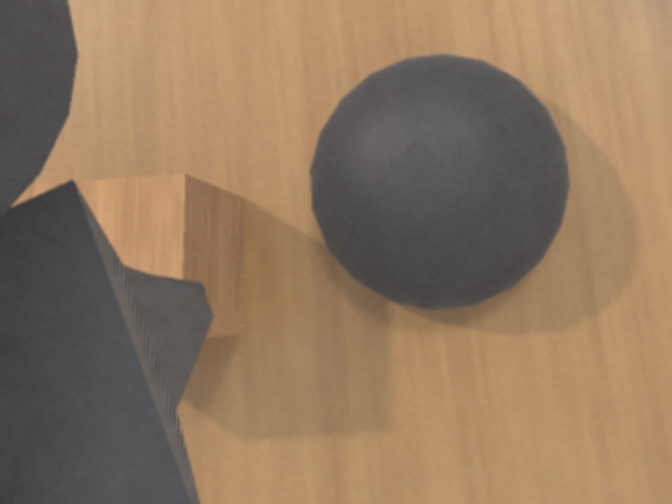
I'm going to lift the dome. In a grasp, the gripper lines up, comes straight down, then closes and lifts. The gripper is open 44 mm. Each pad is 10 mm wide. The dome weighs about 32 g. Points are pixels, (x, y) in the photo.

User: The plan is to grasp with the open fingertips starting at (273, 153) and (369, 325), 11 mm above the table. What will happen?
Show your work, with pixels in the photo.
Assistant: Way in: clear.
The fingers overlap it by 8 mm from their tips.
They meet a corner or a slope.
That's too steep for friction to hold.
Answer: It slips out as the fingers close.
